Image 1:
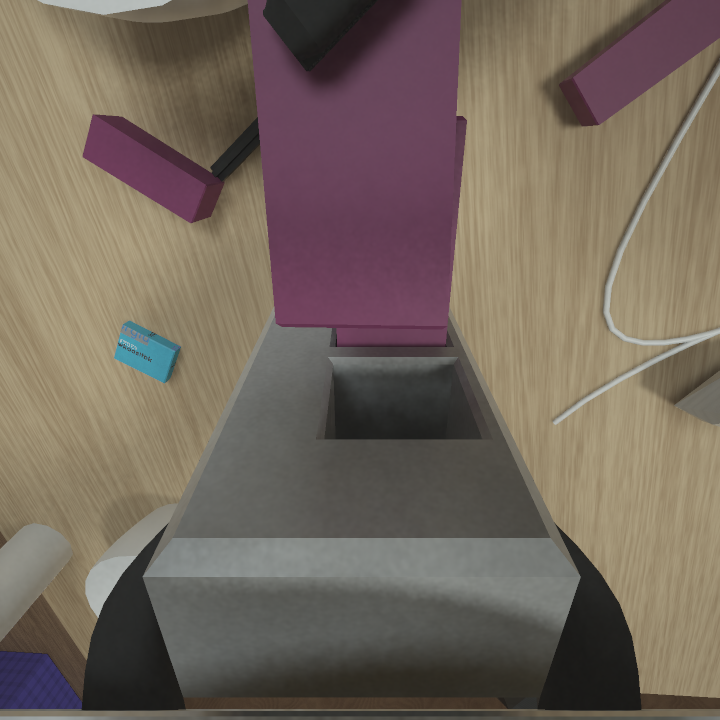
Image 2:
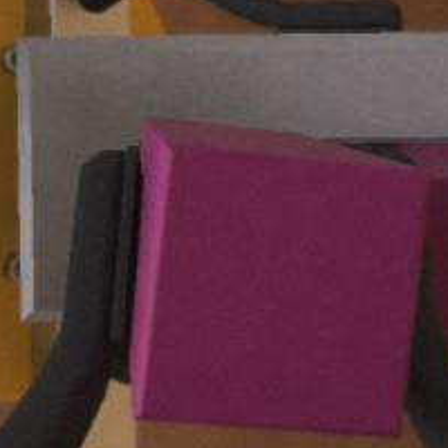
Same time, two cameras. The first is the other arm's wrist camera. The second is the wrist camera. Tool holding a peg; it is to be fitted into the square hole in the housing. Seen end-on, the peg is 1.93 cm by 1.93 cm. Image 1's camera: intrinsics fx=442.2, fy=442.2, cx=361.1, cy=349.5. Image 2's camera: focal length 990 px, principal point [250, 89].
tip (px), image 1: [369, 309]
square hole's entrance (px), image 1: [397, 391]
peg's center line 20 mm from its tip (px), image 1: [366, 143]
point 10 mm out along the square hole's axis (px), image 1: [400, 329]
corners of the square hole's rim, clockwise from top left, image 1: [333, 359], [454, 359], [483, 434], [323, 434]
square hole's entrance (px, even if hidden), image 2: [217, 218]
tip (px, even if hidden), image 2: [213, 201]
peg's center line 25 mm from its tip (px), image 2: [236, 231]
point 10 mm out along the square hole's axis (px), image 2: [214, 231]
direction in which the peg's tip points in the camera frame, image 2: [-0.13, -0.01, 0.99]
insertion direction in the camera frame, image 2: [0.01, -0.03, 1.00]
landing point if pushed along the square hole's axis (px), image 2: [217, 187]
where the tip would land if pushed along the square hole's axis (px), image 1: [368, 391]
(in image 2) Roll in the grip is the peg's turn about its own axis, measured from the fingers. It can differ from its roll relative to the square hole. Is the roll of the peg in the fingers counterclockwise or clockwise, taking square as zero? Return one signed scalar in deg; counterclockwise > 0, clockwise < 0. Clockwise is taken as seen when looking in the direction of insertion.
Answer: -7.3
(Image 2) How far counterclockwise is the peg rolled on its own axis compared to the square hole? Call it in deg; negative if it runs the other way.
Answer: -7.4
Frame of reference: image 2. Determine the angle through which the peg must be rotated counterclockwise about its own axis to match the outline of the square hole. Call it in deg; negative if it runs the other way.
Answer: 7.4
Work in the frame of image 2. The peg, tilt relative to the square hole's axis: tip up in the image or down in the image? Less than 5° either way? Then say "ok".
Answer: ok
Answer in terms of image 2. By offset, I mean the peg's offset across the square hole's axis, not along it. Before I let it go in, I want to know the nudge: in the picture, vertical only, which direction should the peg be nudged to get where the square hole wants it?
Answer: Down
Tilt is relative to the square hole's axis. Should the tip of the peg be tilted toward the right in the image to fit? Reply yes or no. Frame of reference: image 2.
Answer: yes
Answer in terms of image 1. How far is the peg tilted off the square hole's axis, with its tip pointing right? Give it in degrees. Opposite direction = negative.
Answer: 1.7
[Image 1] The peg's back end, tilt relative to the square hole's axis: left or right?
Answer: left
